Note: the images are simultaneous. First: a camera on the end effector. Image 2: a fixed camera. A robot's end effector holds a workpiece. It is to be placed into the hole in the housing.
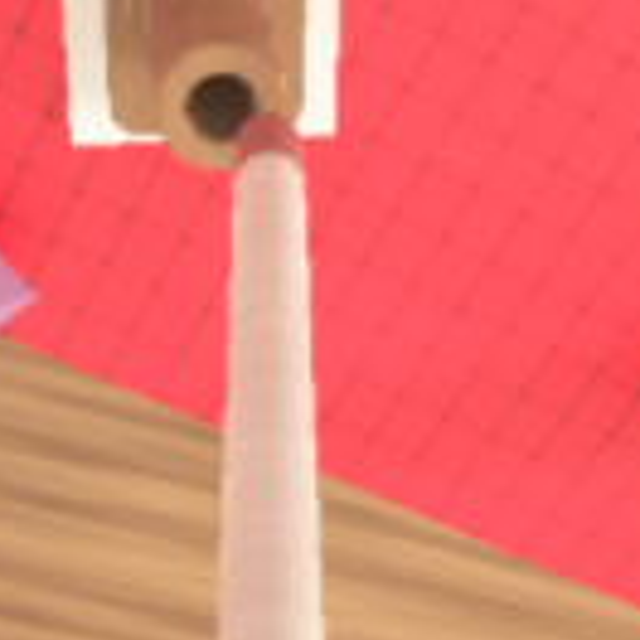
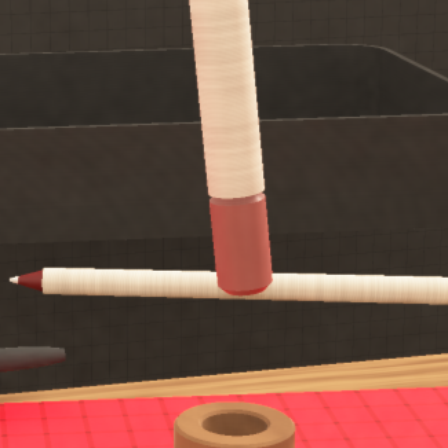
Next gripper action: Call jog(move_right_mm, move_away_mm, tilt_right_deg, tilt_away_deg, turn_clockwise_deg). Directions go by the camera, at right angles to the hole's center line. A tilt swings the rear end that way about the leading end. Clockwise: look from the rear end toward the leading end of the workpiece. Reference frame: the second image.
jog(-1.2, -5.2, 6, 1, 0)

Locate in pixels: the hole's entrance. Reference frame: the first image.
[221, 109]

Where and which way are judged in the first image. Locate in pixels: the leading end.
[269, 140]

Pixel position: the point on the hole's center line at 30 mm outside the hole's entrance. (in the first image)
[240, 220]

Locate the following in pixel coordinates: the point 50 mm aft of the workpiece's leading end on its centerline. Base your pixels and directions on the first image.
[269, 338]

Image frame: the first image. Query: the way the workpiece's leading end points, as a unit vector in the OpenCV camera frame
[0.03, -0.58, 0.82]

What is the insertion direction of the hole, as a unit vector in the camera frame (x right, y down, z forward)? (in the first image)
[-0.06, -0.62, 0.78]

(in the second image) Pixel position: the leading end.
[245, 289]

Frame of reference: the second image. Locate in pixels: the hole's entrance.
[234, 422]

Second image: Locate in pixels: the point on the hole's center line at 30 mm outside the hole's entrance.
[237, 203]

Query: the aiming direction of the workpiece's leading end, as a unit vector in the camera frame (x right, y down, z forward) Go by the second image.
[0.12, 0.96, 0.25]

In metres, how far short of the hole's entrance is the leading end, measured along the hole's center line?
0.0169 m

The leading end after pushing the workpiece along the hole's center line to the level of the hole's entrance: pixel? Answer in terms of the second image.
[243, 408]

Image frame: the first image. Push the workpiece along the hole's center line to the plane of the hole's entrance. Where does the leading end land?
[256, 81]

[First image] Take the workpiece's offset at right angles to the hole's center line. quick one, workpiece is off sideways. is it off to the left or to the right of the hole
to the right

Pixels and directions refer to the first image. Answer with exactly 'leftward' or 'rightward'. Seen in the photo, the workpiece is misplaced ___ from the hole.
rightward
